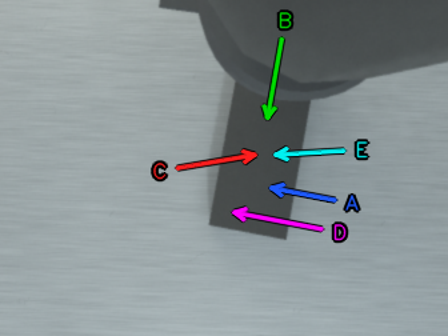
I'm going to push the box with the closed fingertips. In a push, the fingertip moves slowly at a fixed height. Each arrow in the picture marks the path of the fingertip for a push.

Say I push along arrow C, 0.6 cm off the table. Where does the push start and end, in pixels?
From [177, 167] to [254, 154]

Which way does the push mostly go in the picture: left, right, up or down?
right

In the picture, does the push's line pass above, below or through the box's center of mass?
Through it

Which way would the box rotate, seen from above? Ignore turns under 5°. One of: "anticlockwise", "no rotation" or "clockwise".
no rotation
